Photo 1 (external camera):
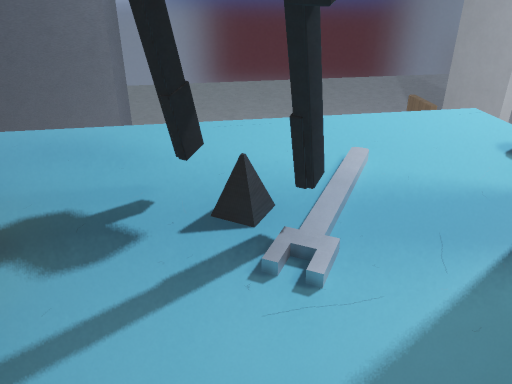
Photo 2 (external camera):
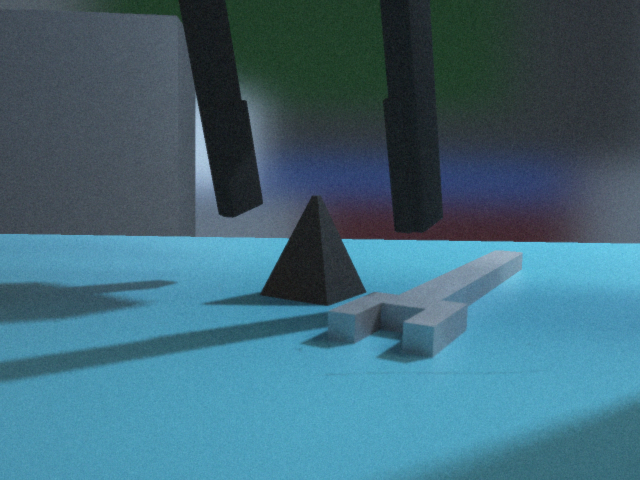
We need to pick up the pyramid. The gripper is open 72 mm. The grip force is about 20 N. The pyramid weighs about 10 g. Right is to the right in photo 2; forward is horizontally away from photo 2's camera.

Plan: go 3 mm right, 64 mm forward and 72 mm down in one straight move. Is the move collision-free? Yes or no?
No
